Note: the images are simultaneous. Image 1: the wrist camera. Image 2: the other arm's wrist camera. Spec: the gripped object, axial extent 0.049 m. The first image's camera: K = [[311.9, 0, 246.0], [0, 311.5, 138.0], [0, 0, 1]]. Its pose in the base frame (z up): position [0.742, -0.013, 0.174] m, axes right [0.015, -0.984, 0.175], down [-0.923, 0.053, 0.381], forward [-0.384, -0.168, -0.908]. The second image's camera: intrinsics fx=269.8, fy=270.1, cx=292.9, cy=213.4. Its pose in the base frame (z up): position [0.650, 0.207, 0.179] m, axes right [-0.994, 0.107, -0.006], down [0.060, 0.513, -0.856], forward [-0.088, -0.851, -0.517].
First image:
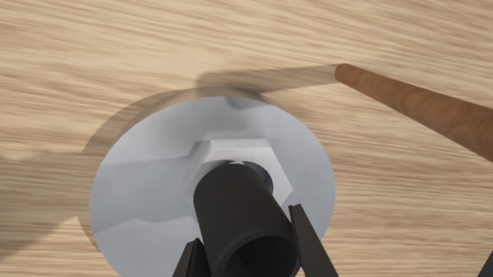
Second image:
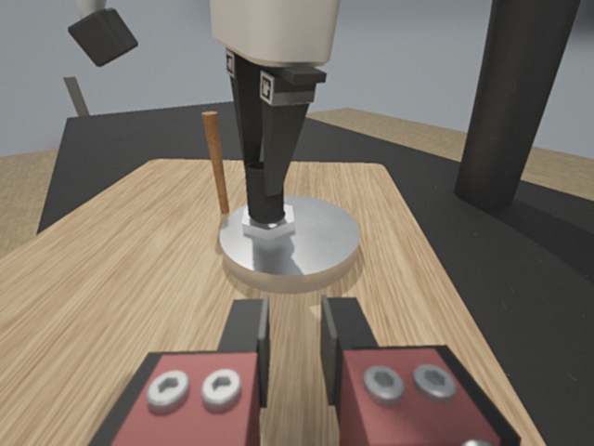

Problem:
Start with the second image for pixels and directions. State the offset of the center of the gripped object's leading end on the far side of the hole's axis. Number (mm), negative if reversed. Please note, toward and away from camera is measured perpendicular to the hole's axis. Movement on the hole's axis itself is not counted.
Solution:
-6.2
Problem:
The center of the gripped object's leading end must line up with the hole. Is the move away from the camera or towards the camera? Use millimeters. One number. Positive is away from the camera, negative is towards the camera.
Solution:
6.2
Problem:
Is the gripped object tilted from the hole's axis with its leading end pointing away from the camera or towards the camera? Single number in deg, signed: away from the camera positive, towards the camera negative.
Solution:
-7.1
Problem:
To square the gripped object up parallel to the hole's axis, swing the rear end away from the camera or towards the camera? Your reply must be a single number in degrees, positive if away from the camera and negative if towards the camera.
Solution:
-7.1
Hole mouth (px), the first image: (239, 192)
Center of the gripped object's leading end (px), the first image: (229, 195)
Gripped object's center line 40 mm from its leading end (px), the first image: (254, 250)
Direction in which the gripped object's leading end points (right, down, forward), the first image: [-0.30, -0.39, 0.87]
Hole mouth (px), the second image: (268, 214)
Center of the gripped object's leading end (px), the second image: (266, 213)
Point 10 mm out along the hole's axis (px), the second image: (267, 205)
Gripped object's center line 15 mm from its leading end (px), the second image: (265, 199)
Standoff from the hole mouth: 5.3 mm
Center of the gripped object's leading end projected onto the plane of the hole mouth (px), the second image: (266, 217)
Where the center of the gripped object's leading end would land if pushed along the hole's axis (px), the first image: (228, 189)
